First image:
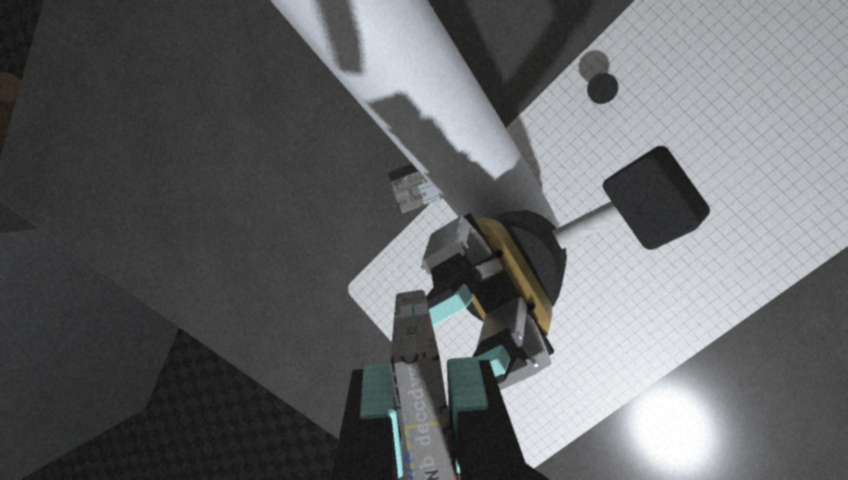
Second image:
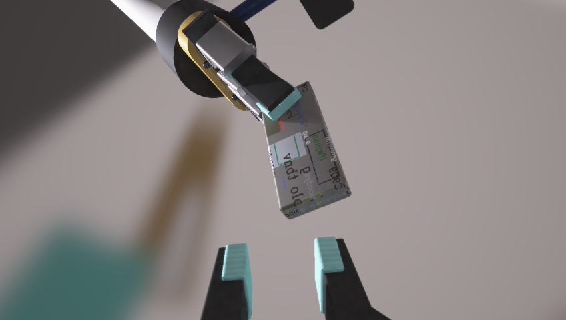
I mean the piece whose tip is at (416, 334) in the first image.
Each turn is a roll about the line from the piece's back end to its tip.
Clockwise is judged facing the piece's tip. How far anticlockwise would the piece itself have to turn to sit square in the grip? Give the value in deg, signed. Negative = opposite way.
4.6
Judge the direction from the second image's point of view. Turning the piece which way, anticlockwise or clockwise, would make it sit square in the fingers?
anticlockwise
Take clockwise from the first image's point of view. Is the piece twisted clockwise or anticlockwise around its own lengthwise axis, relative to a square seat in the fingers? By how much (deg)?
4.6° anticlockwise
